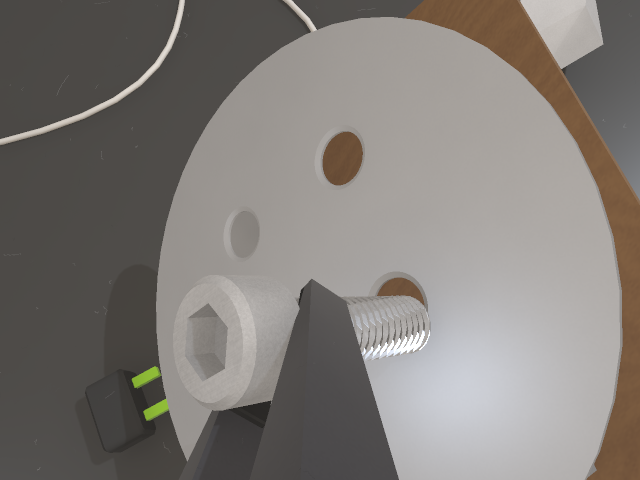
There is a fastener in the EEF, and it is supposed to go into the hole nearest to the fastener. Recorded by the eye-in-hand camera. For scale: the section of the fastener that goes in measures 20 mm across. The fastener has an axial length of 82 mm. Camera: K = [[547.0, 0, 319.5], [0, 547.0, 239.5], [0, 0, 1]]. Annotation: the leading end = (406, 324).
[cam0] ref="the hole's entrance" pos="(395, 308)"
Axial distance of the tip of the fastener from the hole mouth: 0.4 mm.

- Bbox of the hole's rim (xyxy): [371, 277, 422, 339]
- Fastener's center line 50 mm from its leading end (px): (303, 333)
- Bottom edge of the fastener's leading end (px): (408, 351)
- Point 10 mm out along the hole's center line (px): (378, 308)
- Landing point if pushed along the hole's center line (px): (407, 324)

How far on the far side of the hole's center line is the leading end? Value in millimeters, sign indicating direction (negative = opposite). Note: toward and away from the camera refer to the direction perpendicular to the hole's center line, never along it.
-4

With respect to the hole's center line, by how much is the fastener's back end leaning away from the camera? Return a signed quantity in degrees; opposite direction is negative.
+1

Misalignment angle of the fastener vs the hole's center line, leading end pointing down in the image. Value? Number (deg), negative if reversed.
-1

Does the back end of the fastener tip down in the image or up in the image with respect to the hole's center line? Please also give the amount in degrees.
Down, 1°
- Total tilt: 1°
